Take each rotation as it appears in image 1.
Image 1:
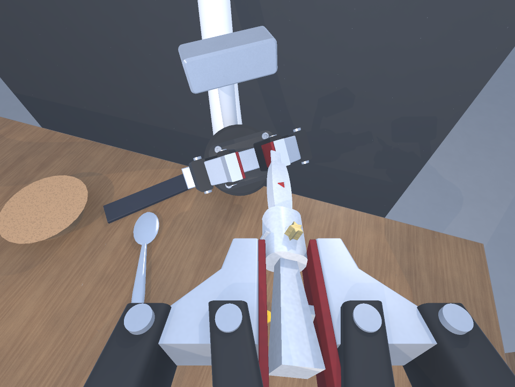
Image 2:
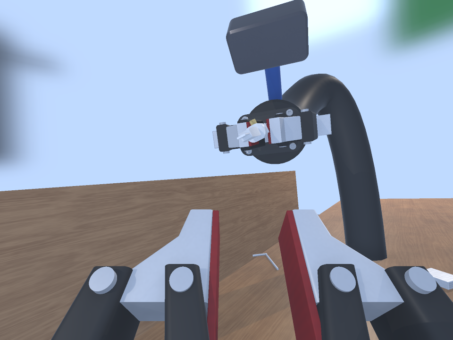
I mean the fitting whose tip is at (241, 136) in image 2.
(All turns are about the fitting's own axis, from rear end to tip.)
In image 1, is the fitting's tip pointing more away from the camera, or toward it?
away
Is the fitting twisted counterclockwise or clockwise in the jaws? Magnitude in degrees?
clockwise, 20 deg
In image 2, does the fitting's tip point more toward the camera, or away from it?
toward
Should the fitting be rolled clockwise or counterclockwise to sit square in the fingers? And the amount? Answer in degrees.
counterclockwise, 20 deg
